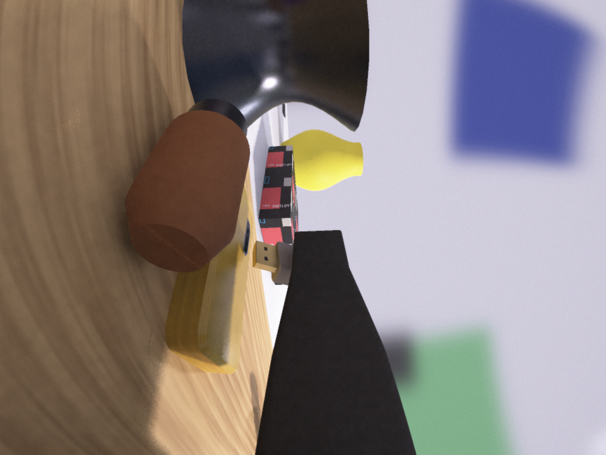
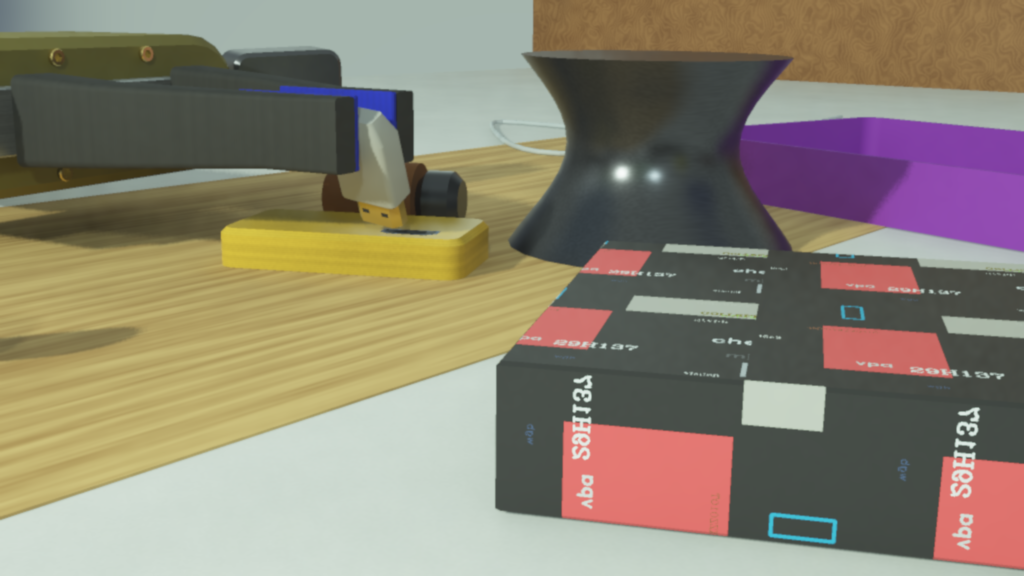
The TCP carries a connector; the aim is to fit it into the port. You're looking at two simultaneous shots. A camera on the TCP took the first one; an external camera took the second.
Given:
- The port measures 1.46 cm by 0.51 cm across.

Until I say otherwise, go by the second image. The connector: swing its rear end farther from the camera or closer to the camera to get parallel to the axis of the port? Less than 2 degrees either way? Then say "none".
farther
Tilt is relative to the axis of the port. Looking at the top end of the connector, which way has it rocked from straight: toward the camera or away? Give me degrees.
Toward the camera, 27°
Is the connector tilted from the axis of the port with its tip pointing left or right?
right
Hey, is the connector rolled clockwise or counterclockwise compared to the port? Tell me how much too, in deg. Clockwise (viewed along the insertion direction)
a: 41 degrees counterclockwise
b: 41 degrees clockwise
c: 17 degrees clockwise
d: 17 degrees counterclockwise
c
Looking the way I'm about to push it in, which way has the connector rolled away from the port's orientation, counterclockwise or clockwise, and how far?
Clockwise, 17°.
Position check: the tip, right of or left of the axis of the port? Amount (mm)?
left, 7 mm
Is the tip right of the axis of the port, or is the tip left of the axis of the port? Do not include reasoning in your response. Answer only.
left
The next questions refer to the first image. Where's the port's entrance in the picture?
(247, 238)
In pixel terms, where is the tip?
(254, 254)
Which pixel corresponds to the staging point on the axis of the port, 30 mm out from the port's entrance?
(319, 235)
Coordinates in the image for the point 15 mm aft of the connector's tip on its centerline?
(288, 264)
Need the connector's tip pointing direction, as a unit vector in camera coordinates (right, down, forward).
[-0.90, -0.29, -0.34]
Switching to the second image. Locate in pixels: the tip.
(382, 220)
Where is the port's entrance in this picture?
(409, 232)
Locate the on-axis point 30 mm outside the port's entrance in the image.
(408, 123)
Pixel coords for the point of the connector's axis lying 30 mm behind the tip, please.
(361, 130)
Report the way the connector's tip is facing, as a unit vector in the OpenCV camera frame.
[0.11, 0.74, 0.66]
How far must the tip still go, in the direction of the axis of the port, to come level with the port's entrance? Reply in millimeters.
3 mm
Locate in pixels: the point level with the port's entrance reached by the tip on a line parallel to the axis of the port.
(382, 232)
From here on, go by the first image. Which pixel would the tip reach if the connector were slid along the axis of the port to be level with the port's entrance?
(246, 255)
